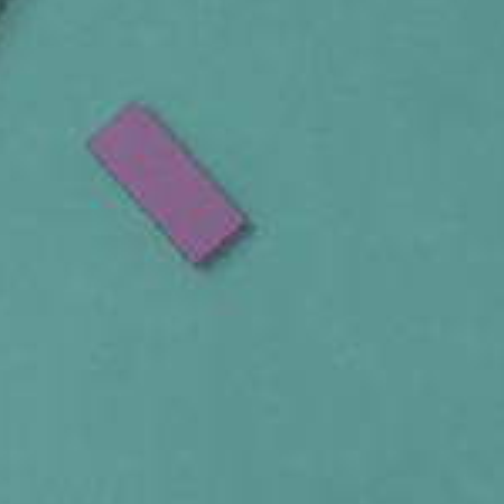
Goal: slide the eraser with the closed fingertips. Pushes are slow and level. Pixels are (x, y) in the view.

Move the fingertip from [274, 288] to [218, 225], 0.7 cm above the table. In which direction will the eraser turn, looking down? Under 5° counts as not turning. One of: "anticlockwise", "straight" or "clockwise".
straight
